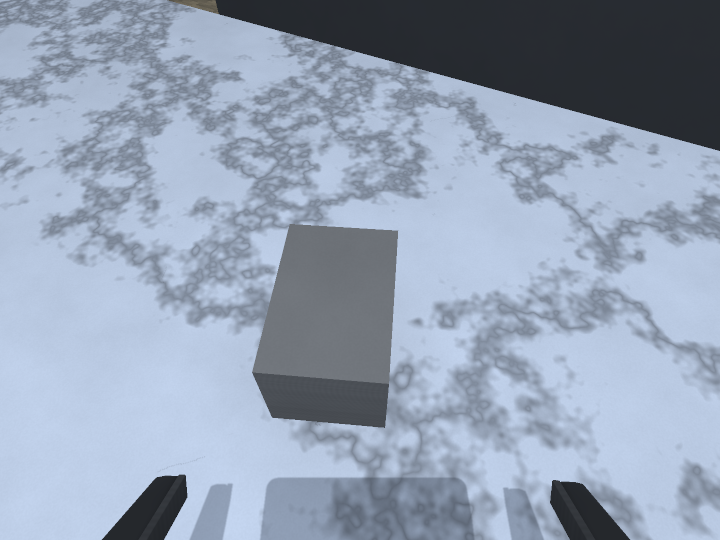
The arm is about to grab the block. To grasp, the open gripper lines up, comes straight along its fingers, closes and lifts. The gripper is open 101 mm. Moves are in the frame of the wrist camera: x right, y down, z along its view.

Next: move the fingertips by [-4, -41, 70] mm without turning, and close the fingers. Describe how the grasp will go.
It's held firmly, and lifts cleanly.
